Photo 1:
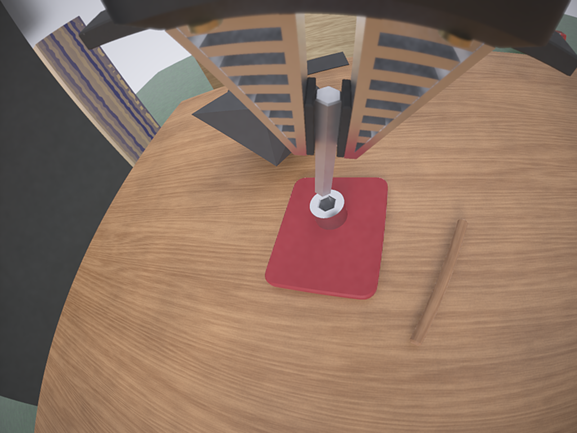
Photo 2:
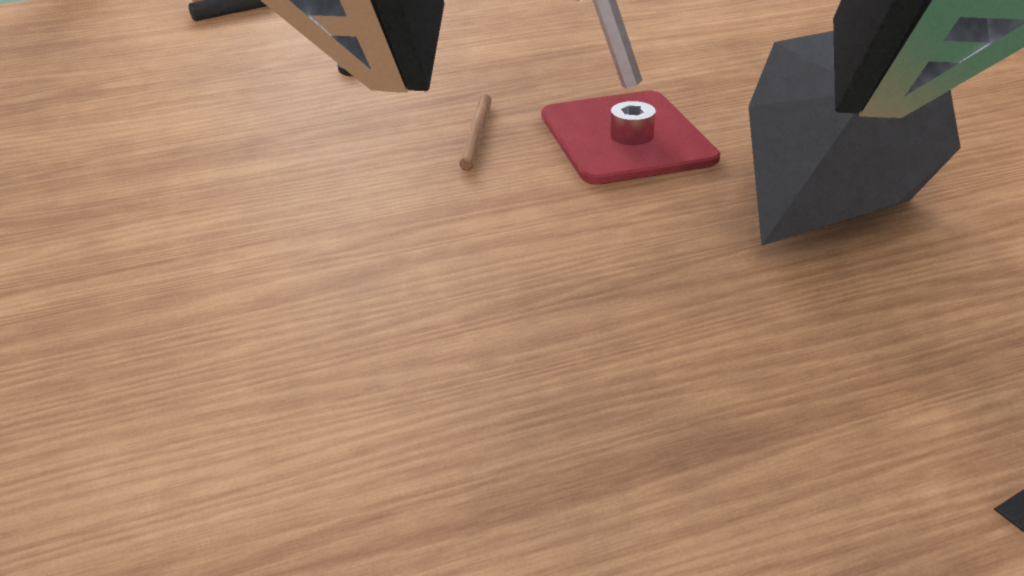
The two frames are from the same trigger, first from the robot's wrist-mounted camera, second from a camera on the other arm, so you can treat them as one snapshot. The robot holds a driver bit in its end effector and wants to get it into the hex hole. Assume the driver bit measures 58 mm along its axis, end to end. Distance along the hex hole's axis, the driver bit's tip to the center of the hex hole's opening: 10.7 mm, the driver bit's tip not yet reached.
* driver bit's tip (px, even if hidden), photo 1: (323, 189)
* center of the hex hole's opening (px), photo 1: (326, 203)
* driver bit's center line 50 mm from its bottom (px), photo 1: (327, 113)
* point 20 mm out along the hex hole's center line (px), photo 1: (316, 175)
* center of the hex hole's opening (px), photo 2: (633, 110)
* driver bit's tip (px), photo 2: (632, 84)
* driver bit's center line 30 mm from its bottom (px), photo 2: (606, 8)
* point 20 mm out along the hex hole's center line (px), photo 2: (635, 60)
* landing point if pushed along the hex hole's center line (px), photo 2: (631, 110)
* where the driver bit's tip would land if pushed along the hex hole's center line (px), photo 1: (328, 203)

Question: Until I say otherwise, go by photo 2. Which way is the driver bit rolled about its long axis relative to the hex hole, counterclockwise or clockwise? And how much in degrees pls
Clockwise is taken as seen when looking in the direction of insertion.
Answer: counterclockwise, 6 degrees

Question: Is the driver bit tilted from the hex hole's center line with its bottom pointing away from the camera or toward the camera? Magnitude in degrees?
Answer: toward, 4 degrees

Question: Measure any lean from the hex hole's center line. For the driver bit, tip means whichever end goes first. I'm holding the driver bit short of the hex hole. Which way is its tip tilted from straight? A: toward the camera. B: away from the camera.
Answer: A

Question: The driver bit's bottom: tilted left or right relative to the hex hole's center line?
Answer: right

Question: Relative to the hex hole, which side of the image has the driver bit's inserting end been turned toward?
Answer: Right
